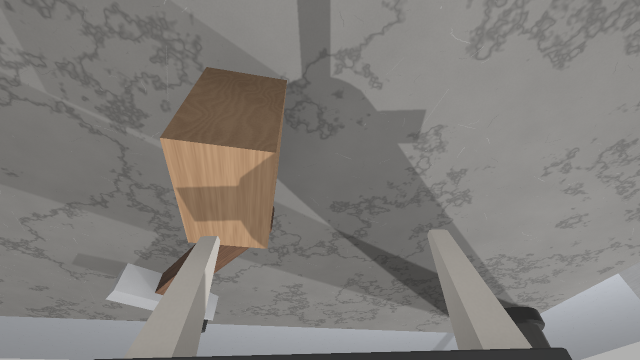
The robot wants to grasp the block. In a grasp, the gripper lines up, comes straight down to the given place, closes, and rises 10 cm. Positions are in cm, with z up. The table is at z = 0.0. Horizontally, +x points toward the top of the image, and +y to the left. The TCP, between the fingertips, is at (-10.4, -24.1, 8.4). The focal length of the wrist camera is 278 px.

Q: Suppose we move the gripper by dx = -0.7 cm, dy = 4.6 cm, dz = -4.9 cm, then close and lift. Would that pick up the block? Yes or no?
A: Yes

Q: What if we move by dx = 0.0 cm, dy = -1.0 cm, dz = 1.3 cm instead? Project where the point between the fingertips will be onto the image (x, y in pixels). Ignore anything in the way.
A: (350, 265)

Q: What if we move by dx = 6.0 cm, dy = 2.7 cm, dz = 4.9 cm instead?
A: (118, 299)
